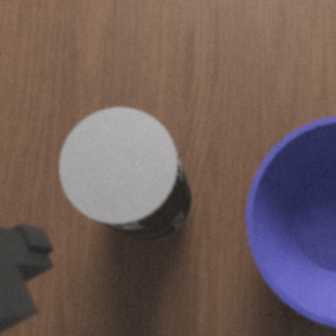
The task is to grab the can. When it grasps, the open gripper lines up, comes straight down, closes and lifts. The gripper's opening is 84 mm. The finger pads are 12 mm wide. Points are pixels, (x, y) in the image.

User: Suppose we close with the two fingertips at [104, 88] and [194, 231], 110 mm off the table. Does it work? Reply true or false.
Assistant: true
